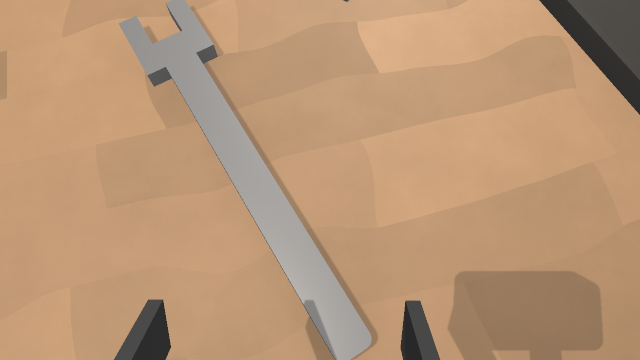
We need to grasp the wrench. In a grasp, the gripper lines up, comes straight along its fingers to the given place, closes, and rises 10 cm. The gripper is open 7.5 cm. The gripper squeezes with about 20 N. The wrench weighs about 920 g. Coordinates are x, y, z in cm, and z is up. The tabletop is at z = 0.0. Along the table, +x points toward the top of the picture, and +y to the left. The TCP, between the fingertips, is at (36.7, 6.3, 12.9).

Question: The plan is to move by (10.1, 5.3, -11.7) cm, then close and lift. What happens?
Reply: A finger hits the wrench on the way in.
